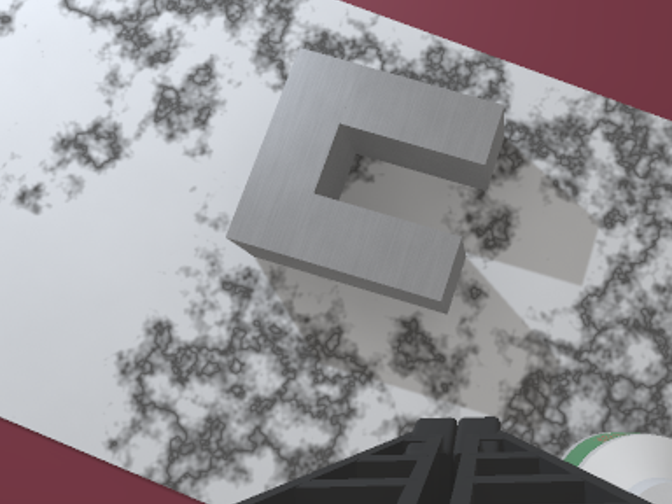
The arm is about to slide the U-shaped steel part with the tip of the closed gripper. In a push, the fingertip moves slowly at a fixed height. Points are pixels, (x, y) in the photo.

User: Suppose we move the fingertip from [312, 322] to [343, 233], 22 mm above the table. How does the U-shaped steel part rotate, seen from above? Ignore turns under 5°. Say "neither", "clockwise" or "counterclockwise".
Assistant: neither
